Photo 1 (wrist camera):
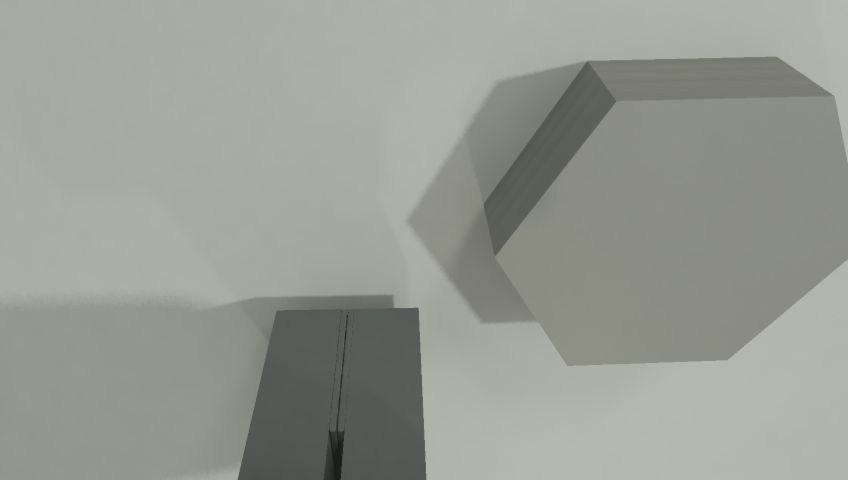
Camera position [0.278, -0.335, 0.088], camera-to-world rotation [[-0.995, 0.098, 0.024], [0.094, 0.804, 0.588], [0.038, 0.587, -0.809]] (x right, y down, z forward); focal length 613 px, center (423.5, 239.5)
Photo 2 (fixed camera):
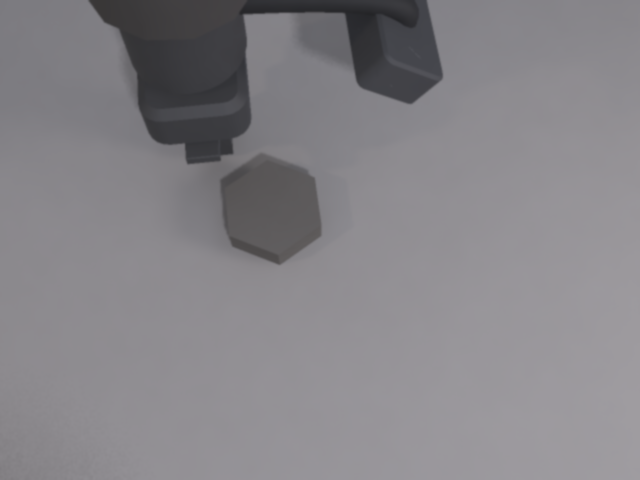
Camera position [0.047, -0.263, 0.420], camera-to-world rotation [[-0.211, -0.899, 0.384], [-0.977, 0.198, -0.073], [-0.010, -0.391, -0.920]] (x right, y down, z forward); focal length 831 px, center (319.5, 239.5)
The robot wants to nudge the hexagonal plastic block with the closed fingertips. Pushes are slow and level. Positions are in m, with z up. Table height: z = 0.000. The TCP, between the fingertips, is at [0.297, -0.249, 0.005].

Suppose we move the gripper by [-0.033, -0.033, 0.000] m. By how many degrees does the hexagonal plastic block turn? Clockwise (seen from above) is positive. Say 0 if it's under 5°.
32
